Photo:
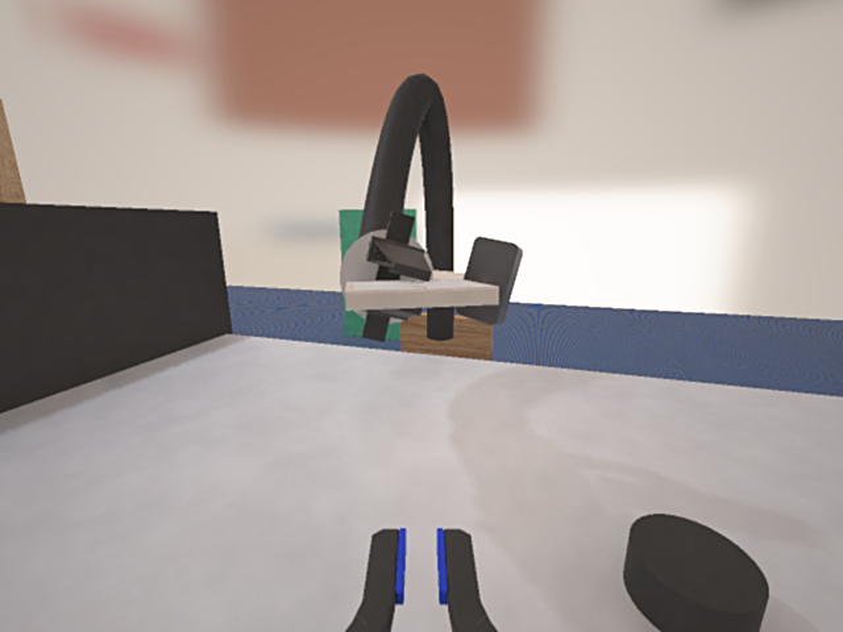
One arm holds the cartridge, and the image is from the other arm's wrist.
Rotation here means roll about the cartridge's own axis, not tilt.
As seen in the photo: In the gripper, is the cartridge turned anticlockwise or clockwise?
anticlockwise
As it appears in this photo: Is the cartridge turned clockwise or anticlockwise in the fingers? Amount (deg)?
anticlockwise, 15°
